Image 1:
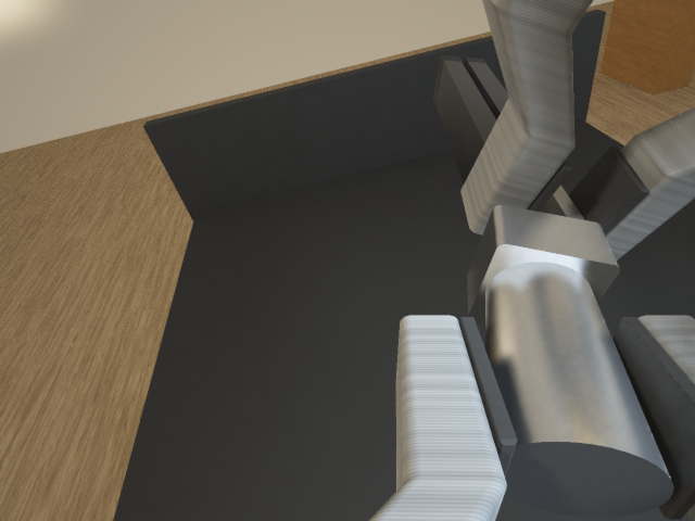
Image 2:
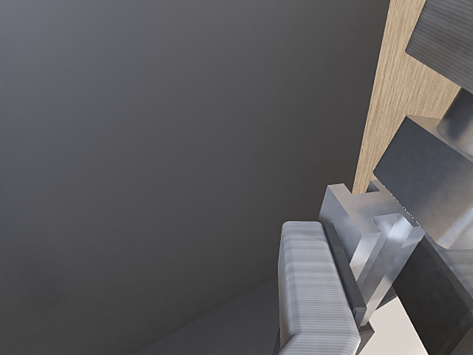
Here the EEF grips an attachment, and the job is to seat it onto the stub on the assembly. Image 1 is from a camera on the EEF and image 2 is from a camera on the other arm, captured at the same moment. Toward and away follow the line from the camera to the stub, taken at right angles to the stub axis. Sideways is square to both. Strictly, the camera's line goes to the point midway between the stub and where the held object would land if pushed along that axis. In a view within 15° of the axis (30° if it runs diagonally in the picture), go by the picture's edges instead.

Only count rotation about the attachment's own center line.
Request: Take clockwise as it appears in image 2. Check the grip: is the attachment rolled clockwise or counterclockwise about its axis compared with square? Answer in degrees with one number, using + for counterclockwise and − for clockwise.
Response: -6.3

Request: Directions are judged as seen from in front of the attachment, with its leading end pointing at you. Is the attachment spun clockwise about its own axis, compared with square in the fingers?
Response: no

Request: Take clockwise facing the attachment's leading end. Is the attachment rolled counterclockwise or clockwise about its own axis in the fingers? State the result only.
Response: counterclockwise

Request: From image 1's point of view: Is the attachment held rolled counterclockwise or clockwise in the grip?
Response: clockwise
